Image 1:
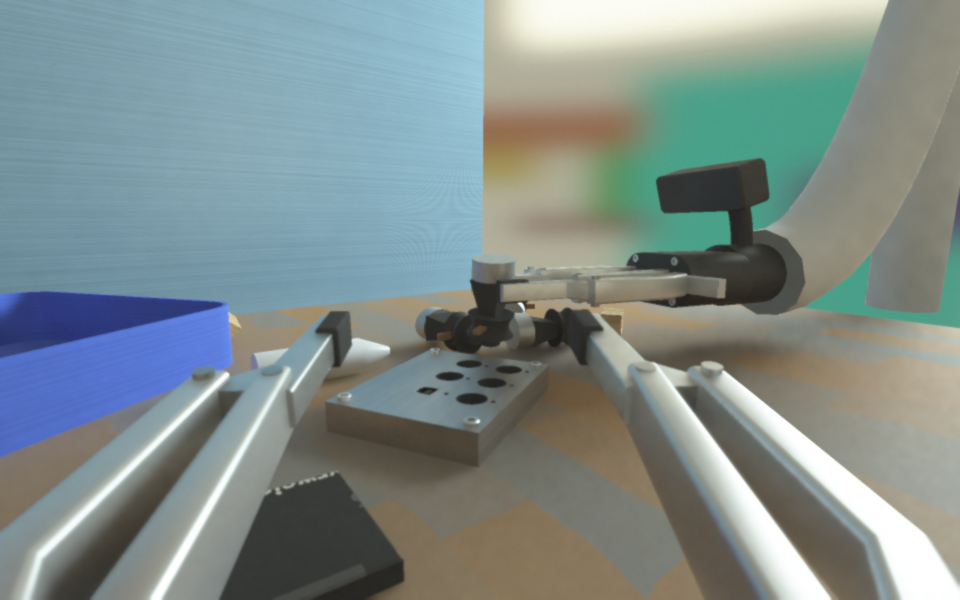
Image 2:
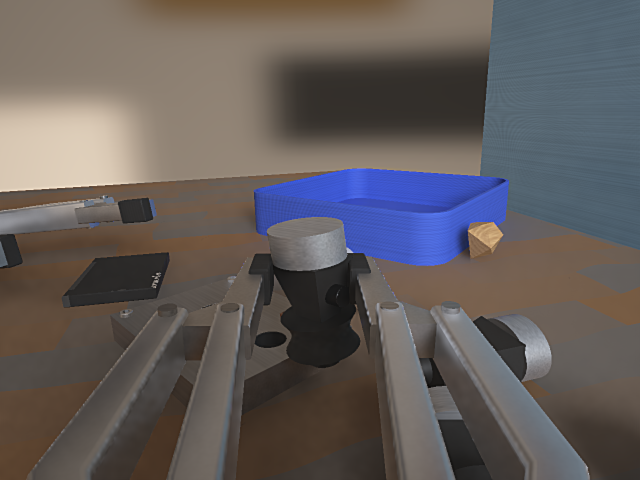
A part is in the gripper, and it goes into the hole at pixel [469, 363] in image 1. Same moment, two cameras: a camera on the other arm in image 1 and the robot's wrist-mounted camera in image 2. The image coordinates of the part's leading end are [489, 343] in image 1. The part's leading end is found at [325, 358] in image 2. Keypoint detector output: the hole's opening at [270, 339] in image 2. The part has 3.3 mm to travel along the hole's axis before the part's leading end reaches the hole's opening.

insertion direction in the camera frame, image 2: [0.02, 0.96, 0.28]
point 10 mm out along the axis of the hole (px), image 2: [268, 317]

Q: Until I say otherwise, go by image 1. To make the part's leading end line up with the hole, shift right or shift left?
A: left

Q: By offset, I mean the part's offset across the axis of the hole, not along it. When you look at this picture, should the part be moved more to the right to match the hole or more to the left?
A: left

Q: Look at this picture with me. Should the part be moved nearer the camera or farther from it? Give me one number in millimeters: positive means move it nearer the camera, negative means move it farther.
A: +29 mm

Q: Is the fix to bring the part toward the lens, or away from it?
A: Toward the lens, 29 mm.
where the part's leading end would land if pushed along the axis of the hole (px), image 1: [489, 349]

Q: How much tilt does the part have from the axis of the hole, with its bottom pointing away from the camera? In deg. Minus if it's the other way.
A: 6
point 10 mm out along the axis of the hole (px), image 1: [469, 345]

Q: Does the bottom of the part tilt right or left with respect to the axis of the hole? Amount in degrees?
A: left, 2°

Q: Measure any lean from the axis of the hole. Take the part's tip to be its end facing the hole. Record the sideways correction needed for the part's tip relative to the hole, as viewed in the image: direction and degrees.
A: Right, 2°
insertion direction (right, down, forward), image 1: [0.00, 0.99, 0.16]
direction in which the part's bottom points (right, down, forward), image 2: [0.14, 0.95, 0.28]
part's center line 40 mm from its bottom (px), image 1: [493, 275]
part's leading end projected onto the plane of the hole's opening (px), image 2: [325, 366]

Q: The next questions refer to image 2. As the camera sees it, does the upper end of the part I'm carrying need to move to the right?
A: Yes

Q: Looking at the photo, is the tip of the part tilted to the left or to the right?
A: To the right.

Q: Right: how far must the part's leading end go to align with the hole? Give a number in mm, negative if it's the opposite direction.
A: -21

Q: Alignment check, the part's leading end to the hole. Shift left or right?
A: left
